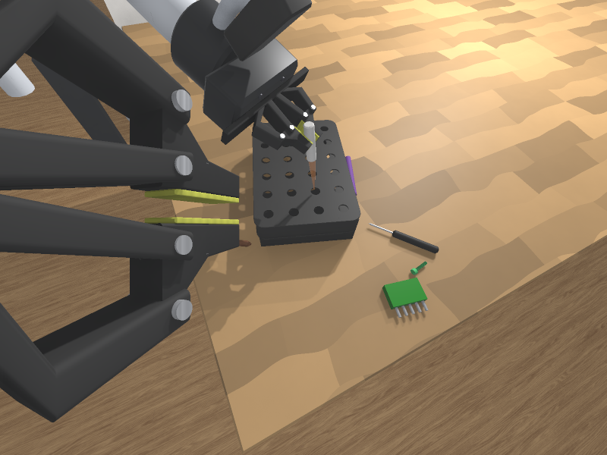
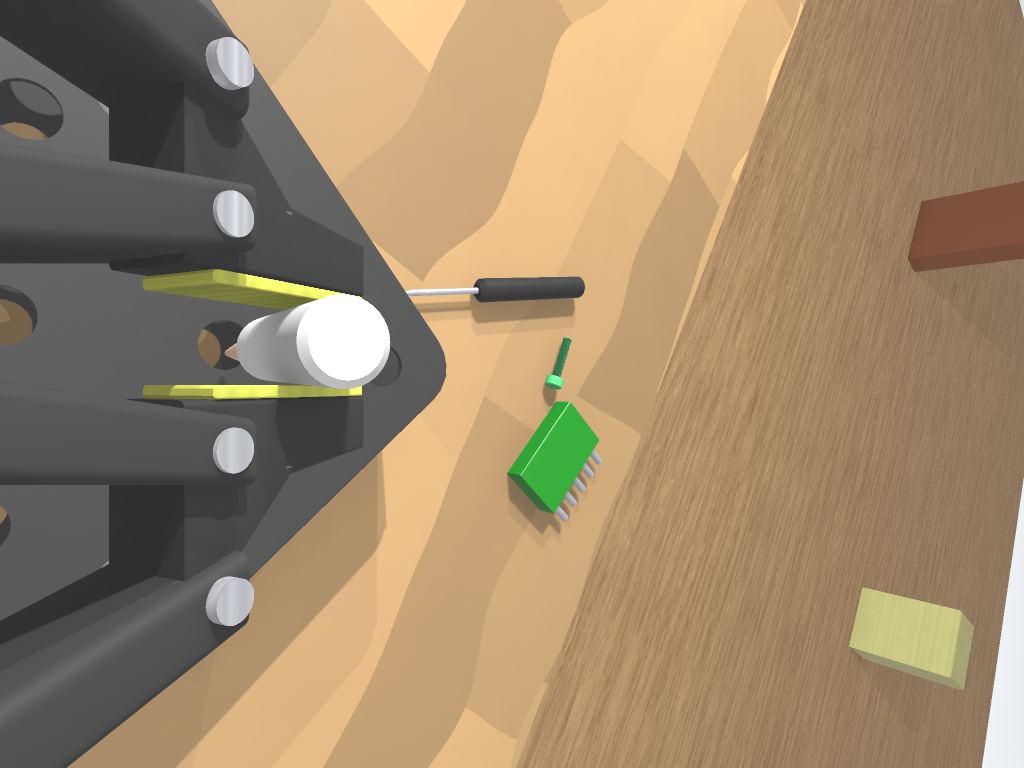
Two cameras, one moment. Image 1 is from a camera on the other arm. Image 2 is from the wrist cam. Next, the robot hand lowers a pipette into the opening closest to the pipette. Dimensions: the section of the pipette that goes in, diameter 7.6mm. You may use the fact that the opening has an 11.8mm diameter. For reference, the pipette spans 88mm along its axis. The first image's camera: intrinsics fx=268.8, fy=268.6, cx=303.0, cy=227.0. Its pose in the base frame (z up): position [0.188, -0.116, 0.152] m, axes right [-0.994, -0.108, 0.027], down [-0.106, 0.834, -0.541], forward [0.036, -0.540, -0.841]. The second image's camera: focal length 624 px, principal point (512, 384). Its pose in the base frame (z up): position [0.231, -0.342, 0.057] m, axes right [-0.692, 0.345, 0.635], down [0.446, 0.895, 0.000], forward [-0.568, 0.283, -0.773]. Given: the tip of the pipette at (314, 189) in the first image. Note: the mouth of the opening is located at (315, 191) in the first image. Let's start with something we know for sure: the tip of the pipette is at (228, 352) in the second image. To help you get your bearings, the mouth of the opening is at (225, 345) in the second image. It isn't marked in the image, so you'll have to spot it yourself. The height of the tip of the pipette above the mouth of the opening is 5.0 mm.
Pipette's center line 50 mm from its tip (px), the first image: (311, 156)
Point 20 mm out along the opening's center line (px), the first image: (316, 179)
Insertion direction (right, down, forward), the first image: [-0.03, 0.54, 0.84]
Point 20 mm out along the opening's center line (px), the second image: (251, 340)
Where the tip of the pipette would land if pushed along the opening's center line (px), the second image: (222, 353)
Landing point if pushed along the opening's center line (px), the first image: (314, 191)

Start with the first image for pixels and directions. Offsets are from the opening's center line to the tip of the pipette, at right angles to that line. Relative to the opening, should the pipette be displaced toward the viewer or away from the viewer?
Away from the viewer

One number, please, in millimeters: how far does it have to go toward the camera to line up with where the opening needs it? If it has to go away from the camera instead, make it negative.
-2 mm

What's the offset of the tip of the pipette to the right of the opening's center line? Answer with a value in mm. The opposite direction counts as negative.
-2

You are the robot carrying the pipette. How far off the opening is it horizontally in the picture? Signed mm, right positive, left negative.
-2 mm

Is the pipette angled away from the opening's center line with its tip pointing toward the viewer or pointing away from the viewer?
Toward

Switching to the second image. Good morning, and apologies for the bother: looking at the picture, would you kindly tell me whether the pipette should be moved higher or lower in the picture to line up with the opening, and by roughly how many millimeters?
Higher, by 2 mm

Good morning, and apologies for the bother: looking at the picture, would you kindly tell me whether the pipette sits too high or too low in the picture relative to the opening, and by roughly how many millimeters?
Too low, by 2 mm
